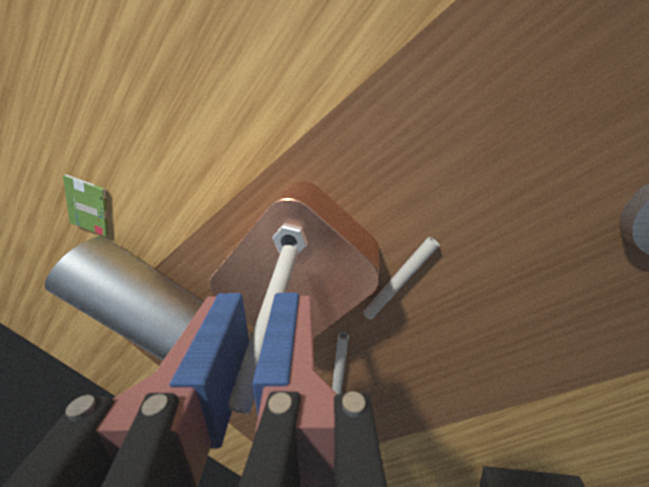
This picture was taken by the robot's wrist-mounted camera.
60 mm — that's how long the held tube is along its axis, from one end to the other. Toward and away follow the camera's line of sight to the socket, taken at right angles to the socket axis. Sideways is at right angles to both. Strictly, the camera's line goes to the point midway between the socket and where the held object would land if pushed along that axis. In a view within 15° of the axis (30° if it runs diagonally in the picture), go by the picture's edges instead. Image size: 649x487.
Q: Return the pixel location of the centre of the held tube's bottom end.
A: [290, 250]

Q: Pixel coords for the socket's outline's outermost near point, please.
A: [292, 235]

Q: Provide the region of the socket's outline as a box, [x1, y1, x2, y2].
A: [280, 234, 297, 250]

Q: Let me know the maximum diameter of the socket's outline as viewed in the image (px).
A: 18 px

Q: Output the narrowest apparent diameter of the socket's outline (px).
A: 15 px

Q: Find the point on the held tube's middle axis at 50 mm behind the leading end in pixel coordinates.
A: [249, 376]

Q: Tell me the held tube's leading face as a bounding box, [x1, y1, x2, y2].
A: [282, 245, 298, 255]

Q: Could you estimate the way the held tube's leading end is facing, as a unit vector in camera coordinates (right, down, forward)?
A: [0.18, -0.75, 0.63]

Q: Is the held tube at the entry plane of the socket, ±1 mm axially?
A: no

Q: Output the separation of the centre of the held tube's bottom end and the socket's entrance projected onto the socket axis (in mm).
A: 7.3 mm

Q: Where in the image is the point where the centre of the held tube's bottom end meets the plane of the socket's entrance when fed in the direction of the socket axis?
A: [294, 242]

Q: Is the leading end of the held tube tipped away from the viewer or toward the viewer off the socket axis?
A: toward
